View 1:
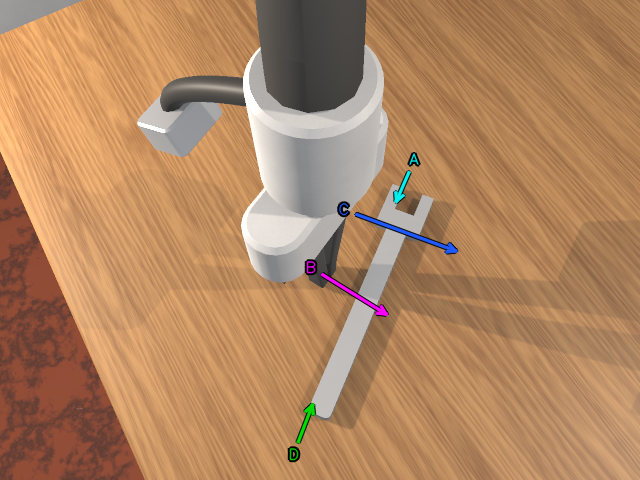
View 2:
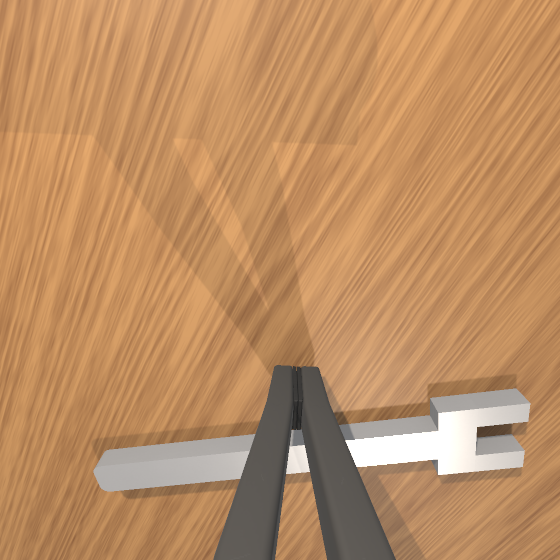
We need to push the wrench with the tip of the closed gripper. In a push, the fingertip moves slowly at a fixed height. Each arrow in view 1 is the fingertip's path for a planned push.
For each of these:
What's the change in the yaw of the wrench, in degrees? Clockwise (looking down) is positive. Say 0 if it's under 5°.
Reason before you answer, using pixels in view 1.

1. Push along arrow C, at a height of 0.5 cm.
Center of mass: (373, 286)
Path: (356, 214) to (455, 250)
Looking along the push, its line passes 5.2 cm left of the center of mass.
Pushing on the left turns it clockwise.
Answer: 37
